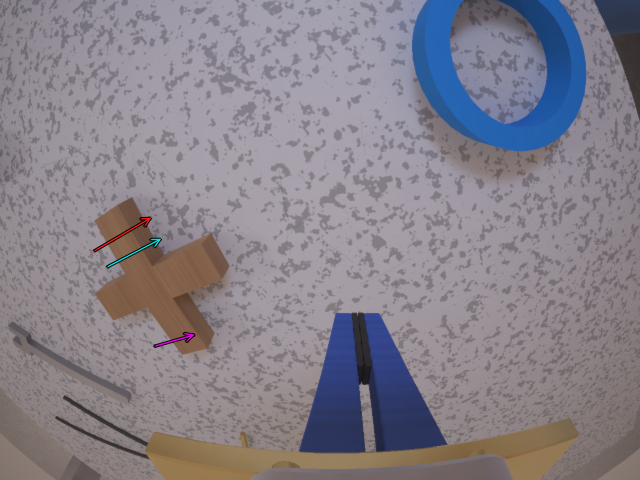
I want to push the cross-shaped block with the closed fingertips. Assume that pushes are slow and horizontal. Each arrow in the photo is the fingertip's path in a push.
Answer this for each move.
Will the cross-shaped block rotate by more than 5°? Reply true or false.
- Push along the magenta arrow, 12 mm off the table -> true
